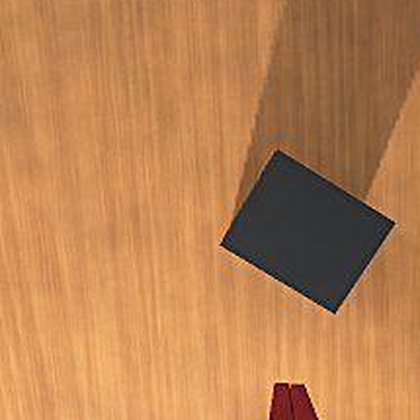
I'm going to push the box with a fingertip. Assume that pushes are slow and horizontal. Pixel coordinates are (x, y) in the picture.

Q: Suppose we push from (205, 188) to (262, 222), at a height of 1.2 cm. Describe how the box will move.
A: It slides, and turns counterclockwise by about 25° (seen from above).
